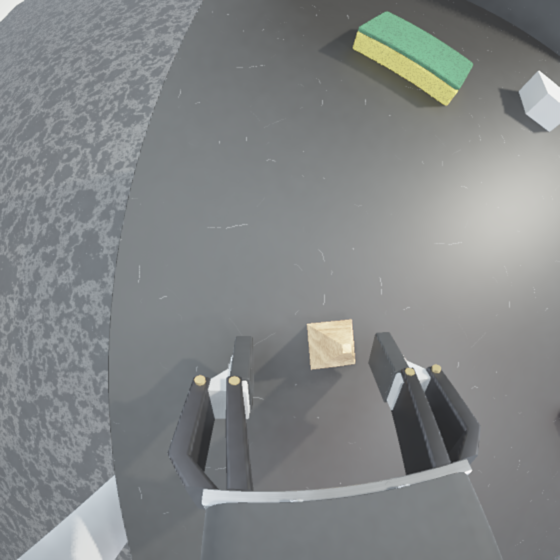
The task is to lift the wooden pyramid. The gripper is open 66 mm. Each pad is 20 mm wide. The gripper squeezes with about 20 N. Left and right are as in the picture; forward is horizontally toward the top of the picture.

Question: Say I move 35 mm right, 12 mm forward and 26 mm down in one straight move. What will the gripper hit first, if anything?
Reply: The table

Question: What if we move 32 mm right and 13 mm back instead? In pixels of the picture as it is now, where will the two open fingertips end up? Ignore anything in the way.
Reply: (312, 375) and (419, 366)

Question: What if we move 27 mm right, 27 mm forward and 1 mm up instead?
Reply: (303, 303) and (412, 300)

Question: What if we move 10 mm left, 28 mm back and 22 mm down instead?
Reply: (239, 393) and (343, 390)

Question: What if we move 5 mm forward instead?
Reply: (253, 343) and (371, 340)
